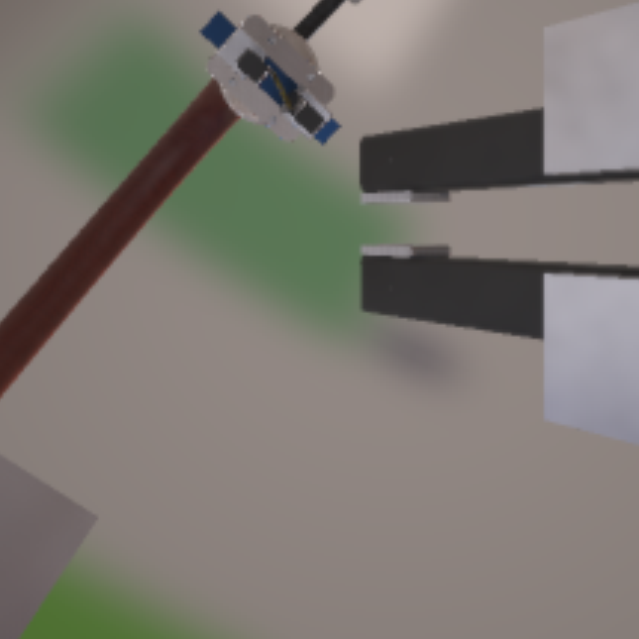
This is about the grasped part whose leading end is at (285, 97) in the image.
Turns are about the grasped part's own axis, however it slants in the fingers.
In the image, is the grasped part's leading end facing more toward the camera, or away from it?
Toward
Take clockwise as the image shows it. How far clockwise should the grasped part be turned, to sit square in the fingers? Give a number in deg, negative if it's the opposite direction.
-21.5
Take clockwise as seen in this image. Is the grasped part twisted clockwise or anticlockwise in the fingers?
Clockwise
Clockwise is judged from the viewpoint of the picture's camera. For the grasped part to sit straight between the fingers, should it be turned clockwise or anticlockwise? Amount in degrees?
Anticlockwise, 21.5 deg
